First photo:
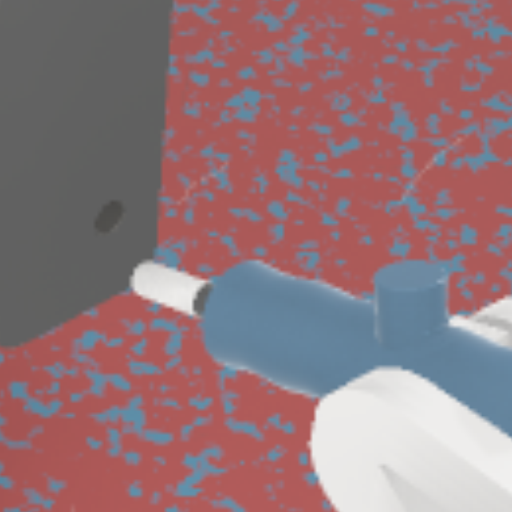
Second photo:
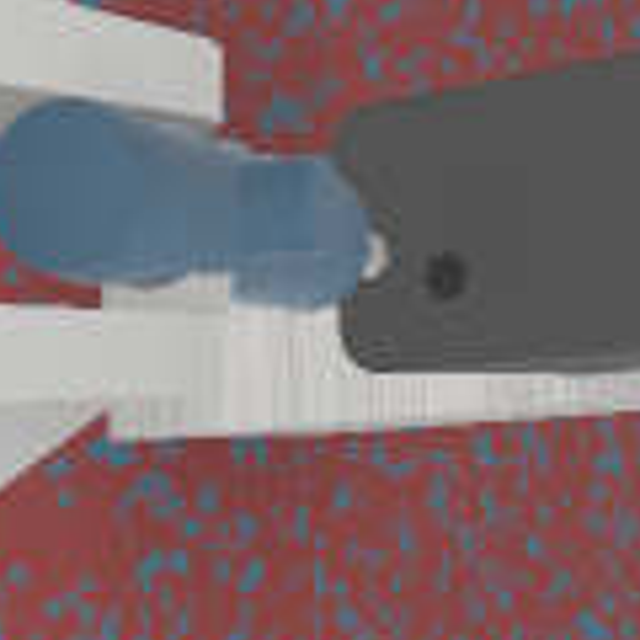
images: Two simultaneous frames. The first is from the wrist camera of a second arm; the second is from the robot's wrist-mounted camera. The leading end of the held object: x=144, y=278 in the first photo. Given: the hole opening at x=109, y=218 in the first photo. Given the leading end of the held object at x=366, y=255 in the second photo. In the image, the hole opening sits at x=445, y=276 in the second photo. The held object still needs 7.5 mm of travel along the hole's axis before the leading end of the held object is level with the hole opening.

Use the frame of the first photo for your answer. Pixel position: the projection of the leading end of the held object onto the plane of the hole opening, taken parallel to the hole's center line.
x=97, y=242
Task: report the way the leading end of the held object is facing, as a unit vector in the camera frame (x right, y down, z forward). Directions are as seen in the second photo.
[0.35, 0.02, 0.94]
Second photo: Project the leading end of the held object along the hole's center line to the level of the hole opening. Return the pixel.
x=420, y=259
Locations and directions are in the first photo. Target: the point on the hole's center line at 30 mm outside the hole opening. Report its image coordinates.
x=316, y=369
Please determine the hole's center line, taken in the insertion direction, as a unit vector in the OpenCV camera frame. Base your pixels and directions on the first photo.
[-0.62, -0.55, 0.56]
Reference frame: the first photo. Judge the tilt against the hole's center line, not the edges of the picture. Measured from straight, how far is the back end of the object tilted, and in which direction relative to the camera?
13°, toward the camera
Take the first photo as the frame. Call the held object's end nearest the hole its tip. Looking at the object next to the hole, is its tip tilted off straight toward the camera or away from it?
Its tip is tilted off away from the camera.
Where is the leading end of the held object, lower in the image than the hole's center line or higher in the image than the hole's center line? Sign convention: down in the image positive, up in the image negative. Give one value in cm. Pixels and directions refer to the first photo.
0.28
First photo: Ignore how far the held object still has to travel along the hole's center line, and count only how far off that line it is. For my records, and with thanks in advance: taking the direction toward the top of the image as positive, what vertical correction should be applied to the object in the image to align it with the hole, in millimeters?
+2.8 mm
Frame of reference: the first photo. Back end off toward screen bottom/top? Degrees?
Toward screen top, 12°
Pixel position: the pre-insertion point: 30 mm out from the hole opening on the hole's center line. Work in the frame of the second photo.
x=205, y=258
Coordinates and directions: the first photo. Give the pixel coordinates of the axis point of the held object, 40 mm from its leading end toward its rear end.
x=447, y=387
